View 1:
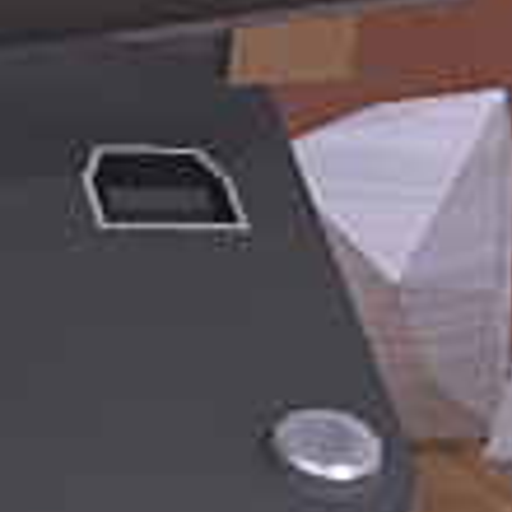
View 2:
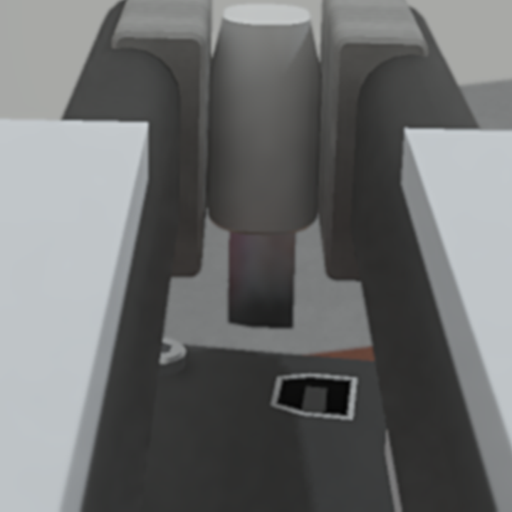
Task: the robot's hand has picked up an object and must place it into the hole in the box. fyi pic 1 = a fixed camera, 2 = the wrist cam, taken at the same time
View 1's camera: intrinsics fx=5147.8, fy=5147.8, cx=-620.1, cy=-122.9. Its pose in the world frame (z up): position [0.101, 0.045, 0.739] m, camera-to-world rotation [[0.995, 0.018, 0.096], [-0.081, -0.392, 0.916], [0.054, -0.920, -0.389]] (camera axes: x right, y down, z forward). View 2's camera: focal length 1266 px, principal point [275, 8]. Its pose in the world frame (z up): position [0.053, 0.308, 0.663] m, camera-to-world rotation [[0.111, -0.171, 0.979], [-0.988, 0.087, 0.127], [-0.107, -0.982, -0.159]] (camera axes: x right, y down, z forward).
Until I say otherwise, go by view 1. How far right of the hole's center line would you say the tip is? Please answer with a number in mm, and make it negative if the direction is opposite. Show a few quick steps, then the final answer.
Tip at [265, 53], hole at [160, 188]
Gap along the axis ≈ 5.4 mm
Pushed straight in, it lands at [252, 125]
Its miss has a component of 79.5 px right
Scale that way ≈ 16.25 px/mm
Offset = 79.5 / 16.25 = 4.9 mm
Answer: 4.9
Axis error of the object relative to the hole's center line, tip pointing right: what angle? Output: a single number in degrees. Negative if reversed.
1
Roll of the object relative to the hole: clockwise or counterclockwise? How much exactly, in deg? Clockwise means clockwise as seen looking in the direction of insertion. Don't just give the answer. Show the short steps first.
Across its tip, its midline runs from [204, 58] to [325, 49]
Matched to the hole, that would run from [202, 53] to [328, 54]
So it's rolled about 8° counterclockwise
Answer: 8 deg counterclockwise
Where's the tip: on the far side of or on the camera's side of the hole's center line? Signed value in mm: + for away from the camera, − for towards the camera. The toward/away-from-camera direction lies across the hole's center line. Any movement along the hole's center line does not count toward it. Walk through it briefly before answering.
View 1: tip at [265, 53], hole at [160, 188]
View 2: tip at [259, 314], hole at [314, 394]
Let g be the gap along the axis, d the offset away from view 1's camera, and s the offset to the right in view 1
s ≈ 4.9 mm
In view 1 it looks 9.4 mm out along the axis: 0.83 g + 0.55 d - 0.01 s = 9.4
In view 2 it looks -6.6 mm across the axis (right is positive): -0.93 d + 0.36 s = -6.6
Solving: g = 5.4 mm, d = 9.0 mm
Answer: 9.0
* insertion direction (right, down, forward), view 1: [-0.06, 0.85, 0.52]
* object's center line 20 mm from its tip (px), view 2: [263, 143]
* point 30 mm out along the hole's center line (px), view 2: [327, 124]
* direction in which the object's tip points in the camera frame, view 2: [-0.02, 0.98, 0.19]
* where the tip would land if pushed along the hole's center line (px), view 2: [258, 358]
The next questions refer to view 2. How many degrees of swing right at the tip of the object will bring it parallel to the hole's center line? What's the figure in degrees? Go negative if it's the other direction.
-1
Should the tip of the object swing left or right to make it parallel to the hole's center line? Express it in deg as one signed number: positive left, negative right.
1
